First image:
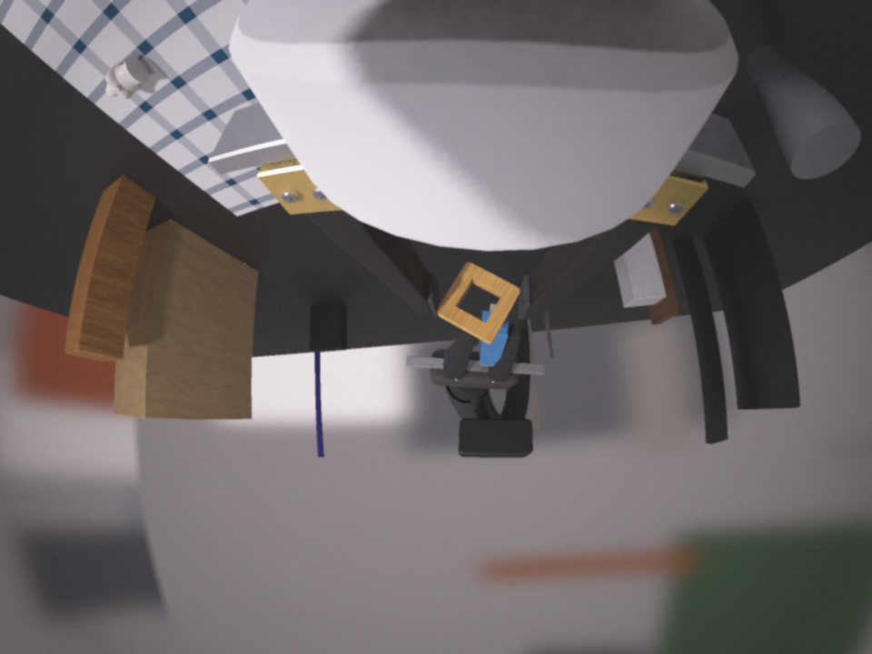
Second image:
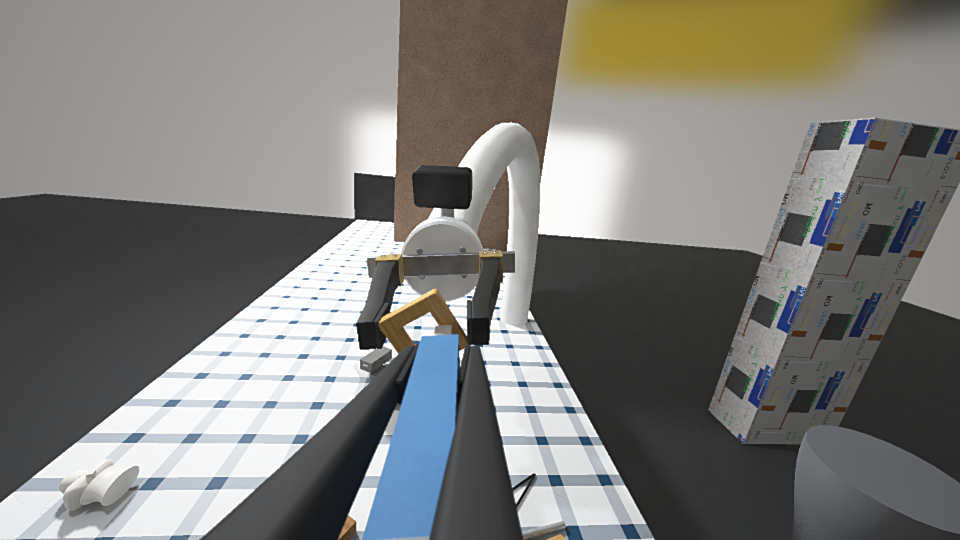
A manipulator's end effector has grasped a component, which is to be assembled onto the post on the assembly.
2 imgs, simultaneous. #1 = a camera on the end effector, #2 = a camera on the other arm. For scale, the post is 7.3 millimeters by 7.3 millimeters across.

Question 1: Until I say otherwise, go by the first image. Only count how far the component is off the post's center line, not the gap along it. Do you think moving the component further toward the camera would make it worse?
No

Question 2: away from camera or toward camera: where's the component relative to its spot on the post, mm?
away from camera, 1.5 mm

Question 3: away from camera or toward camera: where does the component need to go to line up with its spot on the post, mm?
toward camera, 1.5 mm

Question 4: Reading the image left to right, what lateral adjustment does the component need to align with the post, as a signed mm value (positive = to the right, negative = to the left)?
+9.8 mm

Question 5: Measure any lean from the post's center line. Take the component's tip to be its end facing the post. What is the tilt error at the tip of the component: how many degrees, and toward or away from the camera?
4° away from the camera

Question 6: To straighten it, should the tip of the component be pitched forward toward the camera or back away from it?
The tip should be pitched forward toward the camera.

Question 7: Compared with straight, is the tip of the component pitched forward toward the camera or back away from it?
The tip is pitched back away from the camera.

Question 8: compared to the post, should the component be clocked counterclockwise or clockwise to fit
counterclockwise

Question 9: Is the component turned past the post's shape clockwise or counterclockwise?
clockwise

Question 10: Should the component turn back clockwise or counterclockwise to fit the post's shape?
counterclockwise

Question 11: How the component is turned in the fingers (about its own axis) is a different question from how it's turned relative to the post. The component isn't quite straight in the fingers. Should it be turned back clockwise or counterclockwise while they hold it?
It should be turned back counterclockwise, 28 degrees.

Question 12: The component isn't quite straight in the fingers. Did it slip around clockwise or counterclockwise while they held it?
It slipped around clockwise, 28 degrees.

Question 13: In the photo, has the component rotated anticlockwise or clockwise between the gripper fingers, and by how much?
It has rotated 28° clockwise between the fingers.
